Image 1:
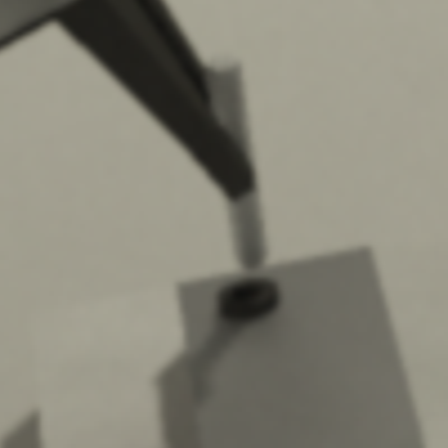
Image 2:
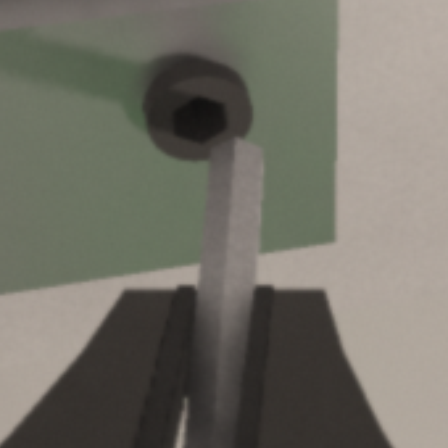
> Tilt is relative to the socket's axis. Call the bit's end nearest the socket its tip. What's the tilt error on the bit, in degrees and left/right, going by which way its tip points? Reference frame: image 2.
13° right
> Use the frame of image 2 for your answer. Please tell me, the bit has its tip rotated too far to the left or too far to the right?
Too far to the right.
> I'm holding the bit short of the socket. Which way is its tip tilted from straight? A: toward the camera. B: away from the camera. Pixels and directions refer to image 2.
B
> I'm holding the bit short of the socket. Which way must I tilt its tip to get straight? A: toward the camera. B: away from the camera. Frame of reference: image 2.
A
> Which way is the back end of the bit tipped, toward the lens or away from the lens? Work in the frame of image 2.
Toward the lens
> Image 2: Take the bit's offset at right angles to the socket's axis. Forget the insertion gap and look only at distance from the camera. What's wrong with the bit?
Too far from the camera.
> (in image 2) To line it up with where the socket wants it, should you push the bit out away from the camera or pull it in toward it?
Pull in
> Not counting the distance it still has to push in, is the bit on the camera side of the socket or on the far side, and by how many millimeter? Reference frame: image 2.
On the far side, 2 mm.
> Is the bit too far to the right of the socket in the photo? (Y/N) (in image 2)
Y
